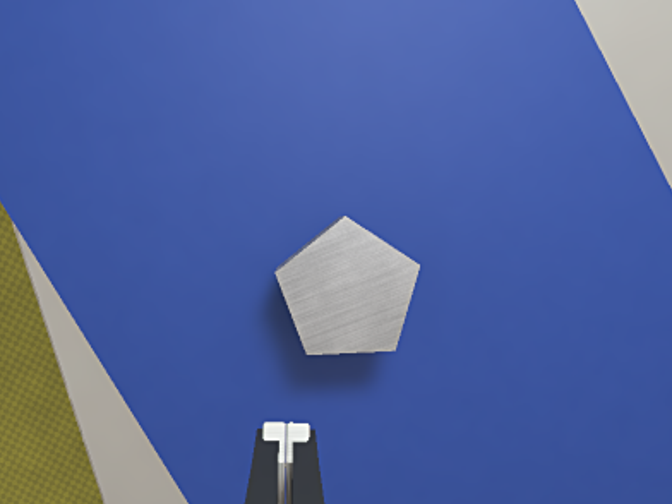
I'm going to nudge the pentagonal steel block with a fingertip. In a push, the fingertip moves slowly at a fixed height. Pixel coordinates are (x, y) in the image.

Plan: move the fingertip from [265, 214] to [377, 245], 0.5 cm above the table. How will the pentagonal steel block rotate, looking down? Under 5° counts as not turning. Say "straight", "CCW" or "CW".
CW
